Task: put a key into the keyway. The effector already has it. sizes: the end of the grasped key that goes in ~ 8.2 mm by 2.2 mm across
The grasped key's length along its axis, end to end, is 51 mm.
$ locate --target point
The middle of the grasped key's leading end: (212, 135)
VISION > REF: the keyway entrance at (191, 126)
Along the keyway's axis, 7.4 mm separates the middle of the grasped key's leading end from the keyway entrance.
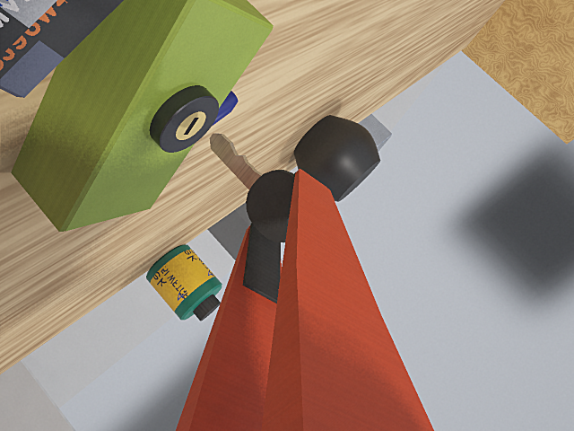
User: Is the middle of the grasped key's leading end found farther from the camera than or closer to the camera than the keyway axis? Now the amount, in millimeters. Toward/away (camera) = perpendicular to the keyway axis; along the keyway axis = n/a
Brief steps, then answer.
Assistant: Tip at (212, 135), keyway at (191, 126)
Gap along the axis ≈ 7.4 mm
Pushed straight in, it lands at (200, 122)
Its miss has a component of 3.8 px farther from the camera
Scale that way ≈ 1.22 px/mm
Offset = 3.8 / 1.22 = 3.1 mm
So: Farther, 3.1 mm
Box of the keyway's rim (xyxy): [183, 117, 199, 134]
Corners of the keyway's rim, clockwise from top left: (194, 117), (199, 117), (187, 134), (183, 134)
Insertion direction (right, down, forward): [-0.68, -0.72, 0.15]
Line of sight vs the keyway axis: 63 deg
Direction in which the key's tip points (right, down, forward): [-0.68, -0.72, 0.15]
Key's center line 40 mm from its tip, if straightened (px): (282, 209)
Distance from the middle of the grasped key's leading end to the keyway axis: 4.8 mm
